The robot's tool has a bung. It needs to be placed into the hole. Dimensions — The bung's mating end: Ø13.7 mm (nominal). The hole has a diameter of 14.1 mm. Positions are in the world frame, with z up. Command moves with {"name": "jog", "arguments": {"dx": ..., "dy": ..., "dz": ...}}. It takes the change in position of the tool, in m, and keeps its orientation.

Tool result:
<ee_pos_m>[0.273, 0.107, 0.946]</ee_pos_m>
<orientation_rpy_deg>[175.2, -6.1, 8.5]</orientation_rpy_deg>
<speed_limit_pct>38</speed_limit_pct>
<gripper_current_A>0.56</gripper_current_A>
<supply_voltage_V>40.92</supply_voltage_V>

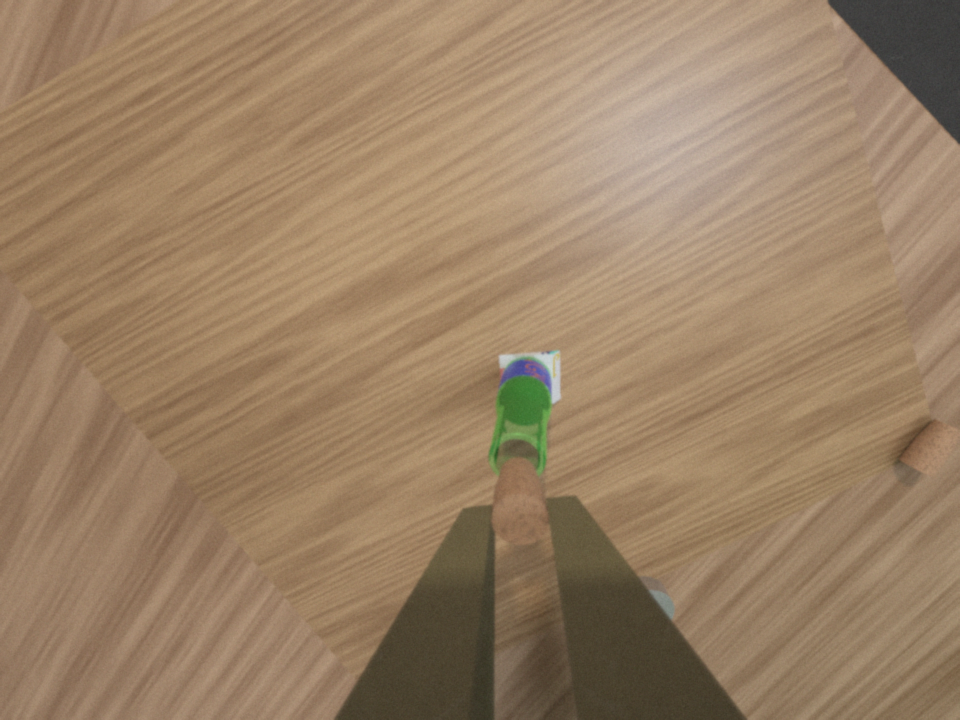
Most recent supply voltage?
40.92 V
